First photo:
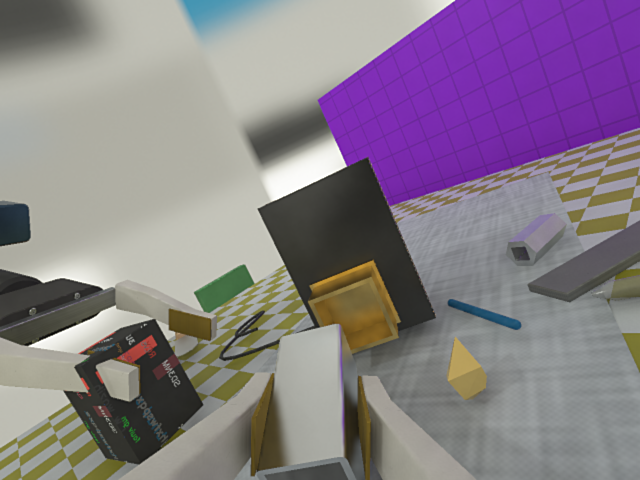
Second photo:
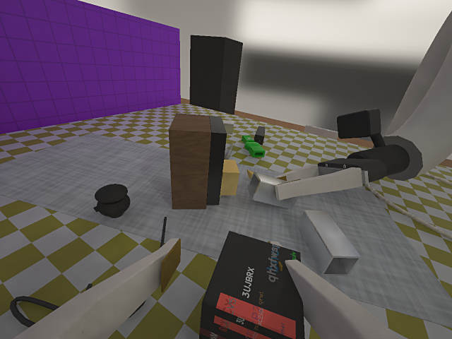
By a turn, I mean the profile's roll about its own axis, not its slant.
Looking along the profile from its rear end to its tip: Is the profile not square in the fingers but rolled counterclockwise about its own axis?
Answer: yes
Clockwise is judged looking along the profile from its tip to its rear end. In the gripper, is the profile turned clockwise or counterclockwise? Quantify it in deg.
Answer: clockwise, 18°
